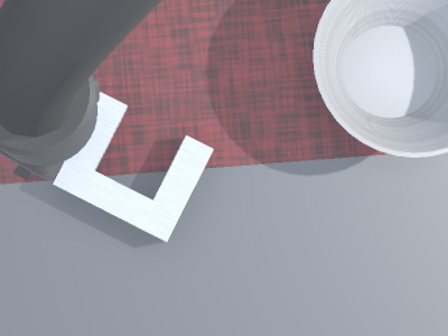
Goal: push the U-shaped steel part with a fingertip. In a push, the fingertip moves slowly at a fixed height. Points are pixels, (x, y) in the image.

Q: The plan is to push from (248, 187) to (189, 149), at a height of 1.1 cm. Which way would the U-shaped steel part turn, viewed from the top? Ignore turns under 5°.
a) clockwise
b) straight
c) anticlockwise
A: c
